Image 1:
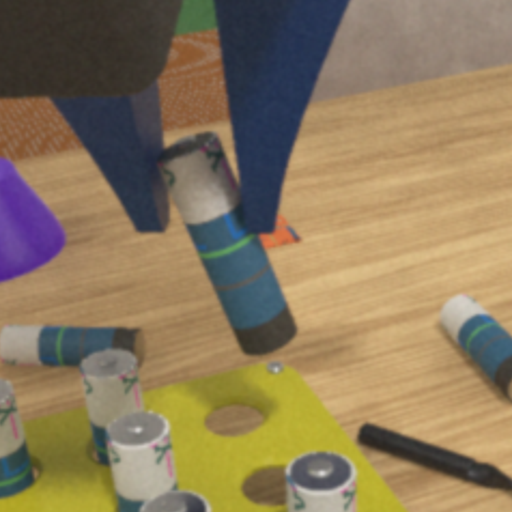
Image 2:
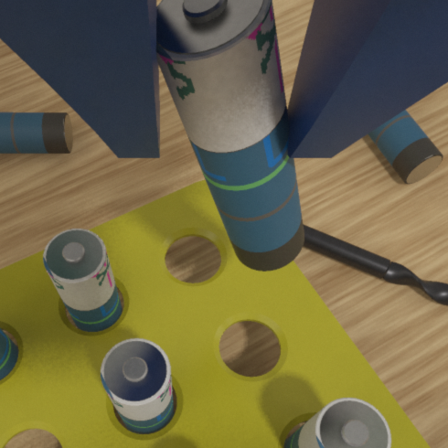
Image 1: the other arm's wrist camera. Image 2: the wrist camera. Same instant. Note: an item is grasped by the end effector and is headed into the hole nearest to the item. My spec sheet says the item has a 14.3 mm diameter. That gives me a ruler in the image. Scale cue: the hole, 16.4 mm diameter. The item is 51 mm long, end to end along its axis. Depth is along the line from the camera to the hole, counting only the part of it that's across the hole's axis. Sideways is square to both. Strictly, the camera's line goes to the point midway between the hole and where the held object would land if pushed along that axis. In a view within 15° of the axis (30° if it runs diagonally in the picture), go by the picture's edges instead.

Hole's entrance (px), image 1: [273, 481]
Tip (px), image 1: [269, 339]
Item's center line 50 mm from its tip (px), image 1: [185, 145]
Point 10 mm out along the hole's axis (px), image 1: [271, 448]
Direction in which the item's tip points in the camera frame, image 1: [0.38, 0.81, 0.45]
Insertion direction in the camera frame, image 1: [0.09, 0.85, 0.52]
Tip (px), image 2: [268, 241]
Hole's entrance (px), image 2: [250, 345]
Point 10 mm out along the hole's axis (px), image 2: [255, 331]
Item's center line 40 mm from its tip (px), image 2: [225, 81]
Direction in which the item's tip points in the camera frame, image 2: [0.32, 0.35, 0.88]
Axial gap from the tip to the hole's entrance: 34 mm
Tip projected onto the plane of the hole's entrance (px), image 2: [247, 311]
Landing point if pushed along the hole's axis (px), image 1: [278, 456]
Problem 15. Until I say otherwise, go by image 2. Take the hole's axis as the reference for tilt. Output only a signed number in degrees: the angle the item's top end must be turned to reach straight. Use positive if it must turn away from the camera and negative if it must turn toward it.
6.8
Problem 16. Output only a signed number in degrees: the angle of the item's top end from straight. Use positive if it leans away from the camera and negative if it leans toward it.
-6.8
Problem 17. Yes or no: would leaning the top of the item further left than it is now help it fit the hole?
no
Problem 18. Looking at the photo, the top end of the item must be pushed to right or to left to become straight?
right
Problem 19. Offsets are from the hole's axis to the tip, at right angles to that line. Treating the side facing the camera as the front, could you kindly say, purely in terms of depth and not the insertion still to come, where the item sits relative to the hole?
Behind it
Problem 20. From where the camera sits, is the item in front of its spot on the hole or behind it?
behind
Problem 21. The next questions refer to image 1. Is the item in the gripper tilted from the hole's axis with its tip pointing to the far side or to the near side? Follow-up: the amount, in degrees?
Near side, 2.4 degrees
